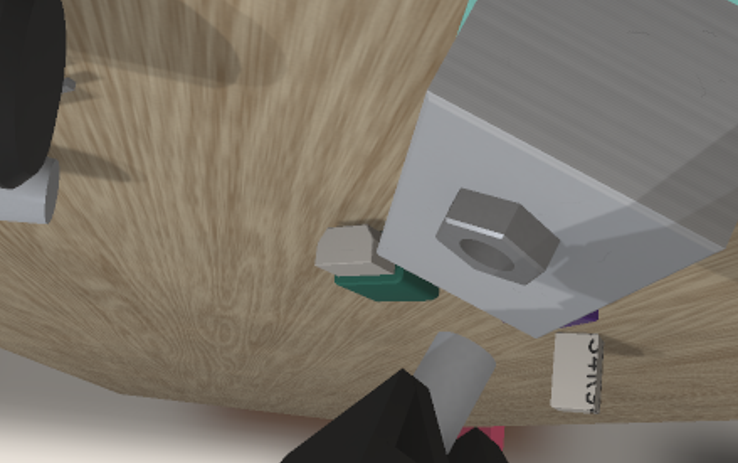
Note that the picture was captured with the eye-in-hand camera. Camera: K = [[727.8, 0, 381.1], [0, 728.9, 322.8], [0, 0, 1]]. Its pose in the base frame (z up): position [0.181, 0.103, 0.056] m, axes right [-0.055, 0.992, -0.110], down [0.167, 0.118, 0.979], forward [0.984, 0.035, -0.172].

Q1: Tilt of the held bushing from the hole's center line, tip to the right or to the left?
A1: right
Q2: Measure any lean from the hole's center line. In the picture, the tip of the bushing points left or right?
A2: right
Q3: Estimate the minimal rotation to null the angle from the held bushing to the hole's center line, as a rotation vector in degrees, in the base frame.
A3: [-3, 6, 2]
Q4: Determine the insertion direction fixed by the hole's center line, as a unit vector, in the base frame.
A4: [0.01, 0.36, -0.93]
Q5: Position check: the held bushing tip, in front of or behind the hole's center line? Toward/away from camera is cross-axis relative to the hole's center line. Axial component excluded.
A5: in front
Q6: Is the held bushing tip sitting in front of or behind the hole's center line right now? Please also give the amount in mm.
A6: in front, 9.3 mm
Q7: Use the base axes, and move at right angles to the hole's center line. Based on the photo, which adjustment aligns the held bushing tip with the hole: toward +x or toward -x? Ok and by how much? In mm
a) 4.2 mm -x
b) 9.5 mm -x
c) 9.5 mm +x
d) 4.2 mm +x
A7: c
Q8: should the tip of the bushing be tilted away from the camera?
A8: no
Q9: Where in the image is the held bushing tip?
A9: (466, 350)
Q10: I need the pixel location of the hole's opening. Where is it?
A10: (486, 255)
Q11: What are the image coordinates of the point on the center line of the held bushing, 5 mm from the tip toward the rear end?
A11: (442, 392)
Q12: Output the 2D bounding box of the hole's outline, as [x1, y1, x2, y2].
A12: [459, 239, 514, 271]
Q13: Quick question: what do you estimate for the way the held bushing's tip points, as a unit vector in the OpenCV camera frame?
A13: [0.50, -0.81, 0.30]
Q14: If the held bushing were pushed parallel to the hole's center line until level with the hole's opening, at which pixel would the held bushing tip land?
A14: (521, 239)
